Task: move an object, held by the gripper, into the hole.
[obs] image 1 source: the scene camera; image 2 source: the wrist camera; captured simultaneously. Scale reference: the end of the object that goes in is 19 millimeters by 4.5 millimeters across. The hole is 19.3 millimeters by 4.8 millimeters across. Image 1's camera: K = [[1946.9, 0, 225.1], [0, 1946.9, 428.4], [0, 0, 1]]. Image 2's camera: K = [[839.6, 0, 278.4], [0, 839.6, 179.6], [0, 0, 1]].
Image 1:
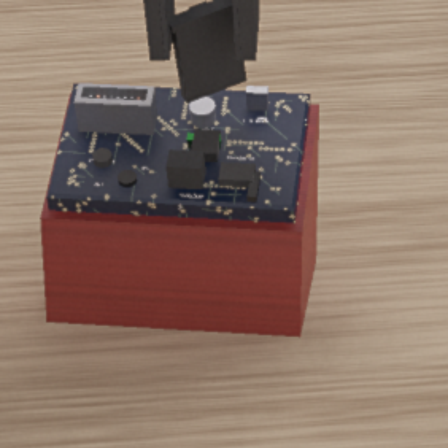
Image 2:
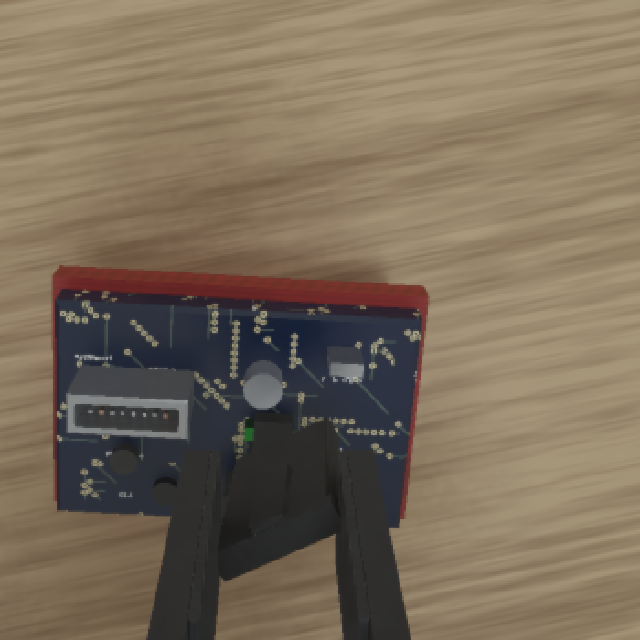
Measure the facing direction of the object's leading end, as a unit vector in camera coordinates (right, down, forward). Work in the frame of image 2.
[0.07, -0.19, 0.98]

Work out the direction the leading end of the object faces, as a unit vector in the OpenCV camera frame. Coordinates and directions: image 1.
[0.11, 0.65, 0.76]

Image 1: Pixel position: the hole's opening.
(114, 93)

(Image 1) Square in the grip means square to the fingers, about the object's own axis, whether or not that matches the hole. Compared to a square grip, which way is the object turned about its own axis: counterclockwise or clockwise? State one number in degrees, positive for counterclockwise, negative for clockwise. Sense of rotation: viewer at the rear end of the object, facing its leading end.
28

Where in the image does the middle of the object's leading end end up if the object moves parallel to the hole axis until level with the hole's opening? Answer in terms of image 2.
(287, 433)

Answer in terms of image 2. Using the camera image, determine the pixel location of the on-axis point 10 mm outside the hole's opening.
(116, 448)

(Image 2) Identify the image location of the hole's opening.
(126, 418)

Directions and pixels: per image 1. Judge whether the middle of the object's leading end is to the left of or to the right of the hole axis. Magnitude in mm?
28.8 mm right

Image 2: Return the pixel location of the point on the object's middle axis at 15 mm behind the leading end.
(282, 494)

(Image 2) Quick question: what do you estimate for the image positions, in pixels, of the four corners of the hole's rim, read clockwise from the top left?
(74, 403), (179, 409), (178, 432), (74, 426)

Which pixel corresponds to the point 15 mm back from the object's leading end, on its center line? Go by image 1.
(208, 47)

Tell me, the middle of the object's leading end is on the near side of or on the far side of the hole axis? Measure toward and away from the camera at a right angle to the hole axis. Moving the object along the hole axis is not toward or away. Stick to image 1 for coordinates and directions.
Near side

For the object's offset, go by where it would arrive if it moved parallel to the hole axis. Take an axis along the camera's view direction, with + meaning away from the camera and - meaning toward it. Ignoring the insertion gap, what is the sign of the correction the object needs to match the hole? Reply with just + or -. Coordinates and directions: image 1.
+

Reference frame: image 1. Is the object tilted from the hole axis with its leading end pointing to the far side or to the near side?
Near side

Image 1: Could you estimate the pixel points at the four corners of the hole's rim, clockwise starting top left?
(82, 86), (148, 89), (145, 100), (80, 97)

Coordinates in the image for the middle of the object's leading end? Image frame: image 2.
(287, 447)

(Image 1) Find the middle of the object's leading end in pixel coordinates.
(214, 88)

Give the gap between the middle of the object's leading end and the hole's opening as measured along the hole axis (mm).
4.9

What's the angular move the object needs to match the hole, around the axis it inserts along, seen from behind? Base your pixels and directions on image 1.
32 degrees clockwise

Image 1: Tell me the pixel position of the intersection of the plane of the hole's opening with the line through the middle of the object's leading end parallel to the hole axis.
(215, 101)

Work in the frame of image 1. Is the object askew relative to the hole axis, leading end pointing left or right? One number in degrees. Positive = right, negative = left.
3

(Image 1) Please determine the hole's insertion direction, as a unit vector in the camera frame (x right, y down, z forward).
[0.05, 0.60, 0.80]
